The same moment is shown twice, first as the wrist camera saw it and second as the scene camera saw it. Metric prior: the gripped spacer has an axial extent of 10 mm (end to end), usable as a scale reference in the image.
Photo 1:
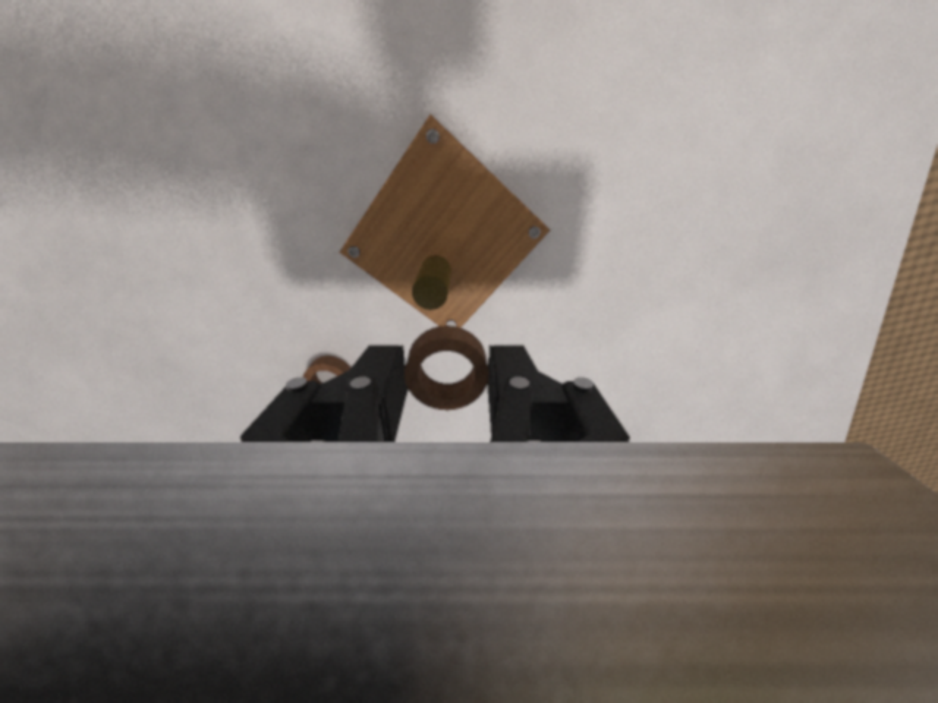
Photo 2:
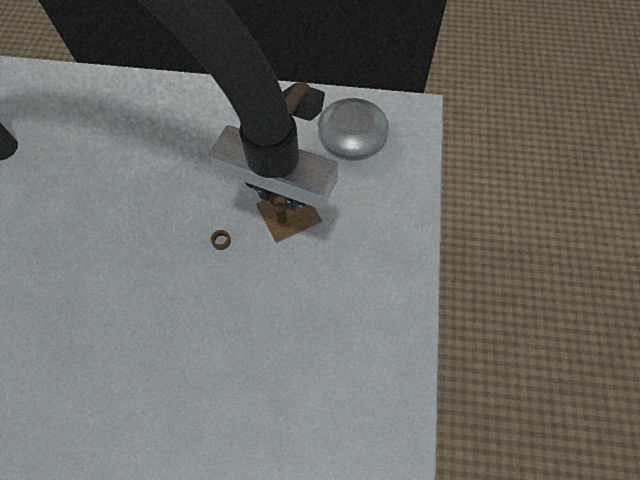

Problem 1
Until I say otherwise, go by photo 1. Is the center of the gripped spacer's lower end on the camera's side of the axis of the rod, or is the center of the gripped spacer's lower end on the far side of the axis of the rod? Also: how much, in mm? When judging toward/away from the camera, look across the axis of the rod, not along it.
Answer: Far side, 8.7 mm
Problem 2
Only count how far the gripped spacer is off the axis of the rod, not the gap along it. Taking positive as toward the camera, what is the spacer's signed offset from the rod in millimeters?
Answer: -8.7 mm
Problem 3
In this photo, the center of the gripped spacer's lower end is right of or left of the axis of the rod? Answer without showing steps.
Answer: Right
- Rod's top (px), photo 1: [429, 293]
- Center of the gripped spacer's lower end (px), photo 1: [447, 360]
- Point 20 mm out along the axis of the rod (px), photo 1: [424, 313]
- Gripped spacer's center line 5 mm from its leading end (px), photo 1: [447, 368]
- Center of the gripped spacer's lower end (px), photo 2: [280, 202]
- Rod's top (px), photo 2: [280, 207]
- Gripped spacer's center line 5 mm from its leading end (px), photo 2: [280, 200]
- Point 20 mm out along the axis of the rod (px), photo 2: [278, 199]
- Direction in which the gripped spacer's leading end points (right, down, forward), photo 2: [-0.04, 0.44, 0.90]
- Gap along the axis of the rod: 34.7 mm
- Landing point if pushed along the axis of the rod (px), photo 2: [282, 216]
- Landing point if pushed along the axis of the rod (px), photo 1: [451, 317]
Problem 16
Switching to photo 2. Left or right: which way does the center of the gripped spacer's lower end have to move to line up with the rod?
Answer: Left
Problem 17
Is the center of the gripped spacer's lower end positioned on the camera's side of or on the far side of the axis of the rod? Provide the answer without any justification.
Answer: Camera's side
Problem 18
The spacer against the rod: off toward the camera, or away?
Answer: toward the camera
